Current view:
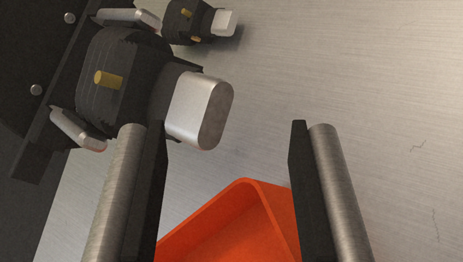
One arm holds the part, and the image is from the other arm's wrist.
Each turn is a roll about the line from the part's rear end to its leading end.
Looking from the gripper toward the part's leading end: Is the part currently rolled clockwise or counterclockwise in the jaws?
clockwise

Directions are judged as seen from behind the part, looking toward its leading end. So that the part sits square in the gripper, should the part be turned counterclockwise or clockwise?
counterclockwise
